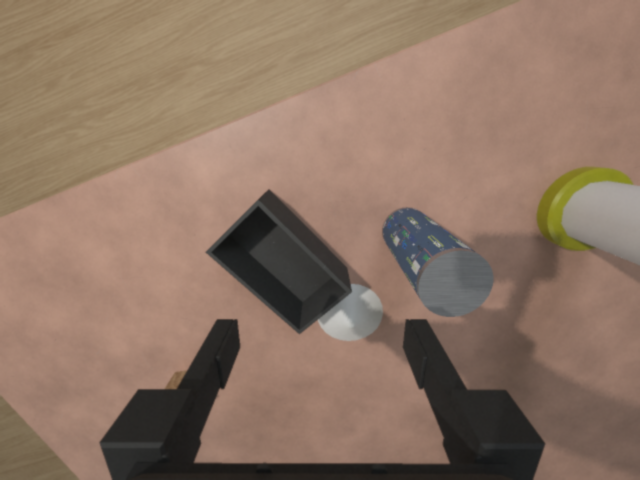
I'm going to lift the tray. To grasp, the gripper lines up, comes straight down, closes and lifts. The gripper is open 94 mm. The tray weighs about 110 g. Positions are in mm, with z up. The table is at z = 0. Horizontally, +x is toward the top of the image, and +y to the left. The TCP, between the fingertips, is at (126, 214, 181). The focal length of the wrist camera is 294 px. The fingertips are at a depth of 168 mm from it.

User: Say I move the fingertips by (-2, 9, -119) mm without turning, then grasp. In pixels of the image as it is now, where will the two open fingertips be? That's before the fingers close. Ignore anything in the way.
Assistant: (263, 256) and (361, 256)

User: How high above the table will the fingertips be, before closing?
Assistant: 62 mm

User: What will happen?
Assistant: The fingers miss it, and close on air.
